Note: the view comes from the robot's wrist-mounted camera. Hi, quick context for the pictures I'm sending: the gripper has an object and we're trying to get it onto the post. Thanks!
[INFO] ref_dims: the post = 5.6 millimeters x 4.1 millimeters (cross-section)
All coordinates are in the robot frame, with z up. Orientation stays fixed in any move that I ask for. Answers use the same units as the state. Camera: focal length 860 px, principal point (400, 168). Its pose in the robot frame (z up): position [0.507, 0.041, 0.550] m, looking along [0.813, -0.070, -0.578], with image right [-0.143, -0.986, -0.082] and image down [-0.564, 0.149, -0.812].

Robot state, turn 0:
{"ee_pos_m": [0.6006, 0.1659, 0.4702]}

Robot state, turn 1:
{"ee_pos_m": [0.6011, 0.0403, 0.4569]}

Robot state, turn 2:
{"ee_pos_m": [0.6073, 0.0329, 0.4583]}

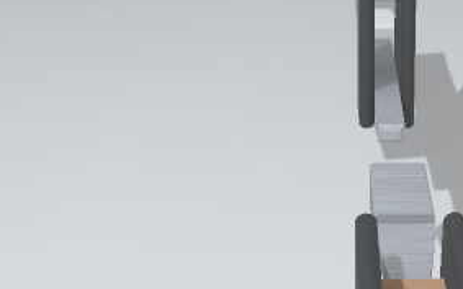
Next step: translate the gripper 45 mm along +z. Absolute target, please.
[0.6073, 0.0329, 0.5033]

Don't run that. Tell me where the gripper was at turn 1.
[0.6011, 0.0403, 0.4569]
